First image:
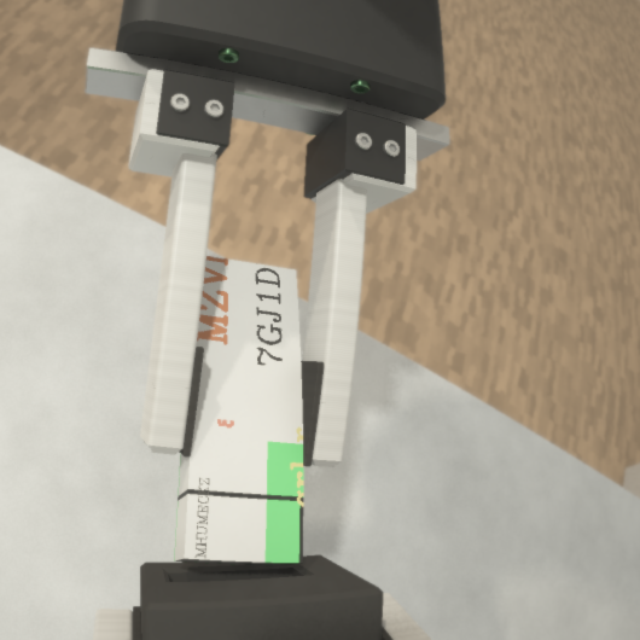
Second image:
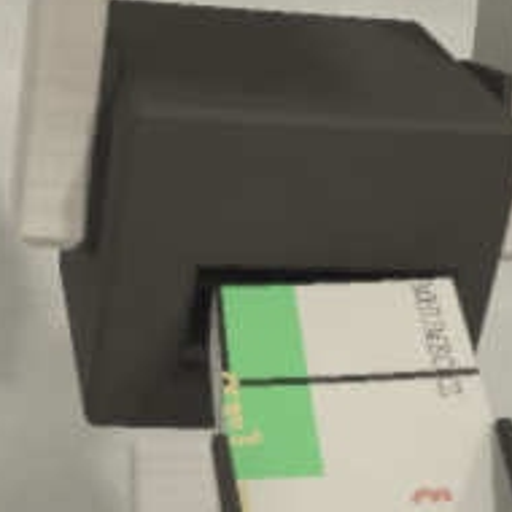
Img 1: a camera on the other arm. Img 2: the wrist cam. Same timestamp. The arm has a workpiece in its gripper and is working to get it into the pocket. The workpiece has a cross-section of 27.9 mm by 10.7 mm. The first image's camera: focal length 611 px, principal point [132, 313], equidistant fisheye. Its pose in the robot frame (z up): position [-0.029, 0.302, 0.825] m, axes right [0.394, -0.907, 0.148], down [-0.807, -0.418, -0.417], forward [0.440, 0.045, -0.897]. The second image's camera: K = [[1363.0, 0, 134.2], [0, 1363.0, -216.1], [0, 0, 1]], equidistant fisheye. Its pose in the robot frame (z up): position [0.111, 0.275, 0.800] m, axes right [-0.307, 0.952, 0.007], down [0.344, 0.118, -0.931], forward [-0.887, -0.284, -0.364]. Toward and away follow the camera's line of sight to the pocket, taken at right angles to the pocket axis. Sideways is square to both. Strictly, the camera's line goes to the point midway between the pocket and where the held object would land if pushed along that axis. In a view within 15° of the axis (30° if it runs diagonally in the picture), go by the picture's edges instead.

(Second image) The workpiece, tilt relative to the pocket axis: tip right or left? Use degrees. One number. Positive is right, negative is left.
+12
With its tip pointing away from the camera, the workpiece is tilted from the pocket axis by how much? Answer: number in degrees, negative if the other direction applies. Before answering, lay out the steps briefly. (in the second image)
If it were straight, the workpiece would be seen about 35° from end-on
It's seen about 46° from end-on
Its tail end leans 46 - 35 = 11° away from the camera, so its tip points towards the camera
So: -11
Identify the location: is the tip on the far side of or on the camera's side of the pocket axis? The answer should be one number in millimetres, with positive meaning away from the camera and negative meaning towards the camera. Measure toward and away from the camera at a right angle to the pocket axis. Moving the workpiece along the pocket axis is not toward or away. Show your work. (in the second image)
The second image: tip at [329, 316], pocket at [318, 326]
The first image: tip at [237, 562], pocket at [235, 572]
Let g be the gap along the axis, d the offset away from the second image's camera, and s the offset to the right in the second image
s ≈ 1.8 mm
In the second image it looks -0.5 mm out along the axis: 0.57 g + 0.82 d - 0.01 s = -0.5
In the first image it looks 2.2 mm out along the axis: 0.98 g + 0.16 d - 0.14 s = 2.2
Solving: g = 2.9 mm, d = -2.6 mm
So: -2.6
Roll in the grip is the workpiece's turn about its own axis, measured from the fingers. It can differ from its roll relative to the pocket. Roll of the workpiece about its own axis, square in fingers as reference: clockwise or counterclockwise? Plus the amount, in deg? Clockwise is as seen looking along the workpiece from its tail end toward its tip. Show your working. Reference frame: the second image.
Across its tip, its midline runs from [211, 319] to [444, 310]
Square in the fingers, that would run from [211, 319] to [444, 310]
So it's rolled about 0°
So: 0°
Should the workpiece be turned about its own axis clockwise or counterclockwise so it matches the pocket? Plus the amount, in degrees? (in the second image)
Clockwise, 8°
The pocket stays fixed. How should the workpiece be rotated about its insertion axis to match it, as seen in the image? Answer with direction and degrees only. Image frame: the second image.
clockwise 8 degrees
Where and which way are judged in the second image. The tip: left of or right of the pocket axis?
Right
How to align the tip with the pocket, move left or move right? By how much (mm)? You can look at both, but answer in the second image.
Left, 1.8 mm
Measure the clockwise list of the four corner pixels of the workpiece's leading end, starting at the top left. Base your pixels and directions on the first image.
[173, 561], [184, 558], [302, 563], [285, 565]
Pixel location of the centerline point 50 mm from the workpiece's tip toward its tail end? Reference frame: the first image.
[242, 363]
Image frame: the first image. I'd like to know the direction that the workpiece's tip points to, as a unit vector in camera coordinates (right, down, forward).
[-0.08, 0.89, -0.45]
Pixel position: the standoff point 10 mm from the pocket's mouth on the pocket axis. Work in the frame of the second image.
[339, 370]
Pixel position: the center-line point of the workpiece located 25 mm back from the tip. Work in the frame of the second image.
[359, 478]
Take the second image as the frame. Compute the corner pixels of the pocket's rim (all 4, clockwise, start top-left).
[199, 272], [451, 276], [426, 374], [182, 373]
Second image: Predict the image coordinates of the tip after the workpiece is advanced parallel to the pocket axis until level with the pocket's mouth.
[323, 304]
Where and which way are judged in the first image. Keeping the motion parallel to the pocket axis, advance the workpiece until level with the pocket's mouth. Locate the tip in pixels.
[237, 574]
